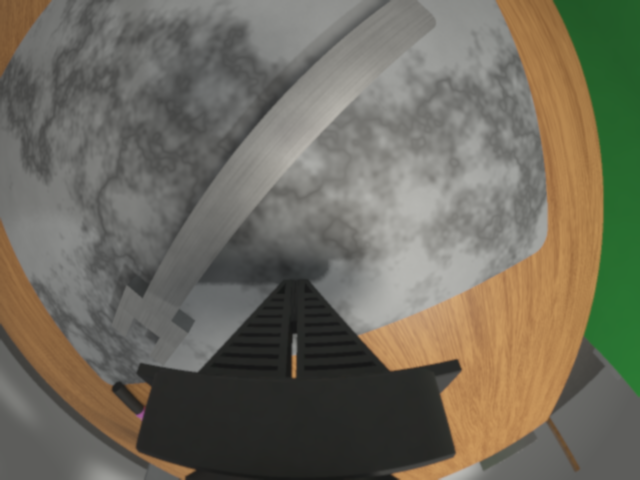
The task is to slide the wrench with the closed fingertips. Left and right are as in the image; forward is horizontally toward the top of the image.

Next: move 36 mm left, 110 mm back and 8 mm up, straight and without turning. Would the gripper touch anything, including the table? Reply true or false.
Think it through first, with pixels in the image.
Path of the gripper's tip: (296, 286) to (257, 408)
Height above the table: 6 mm to 14 mm
Nothing is in the way.
Answer: false

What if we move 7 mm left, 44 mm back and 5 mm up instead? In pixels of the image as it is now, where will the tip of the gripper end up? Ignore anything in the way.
(288, 350)

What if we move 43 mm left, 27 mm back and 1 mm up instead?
(227, 325)

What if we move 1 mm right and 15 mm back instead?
(299, 309)
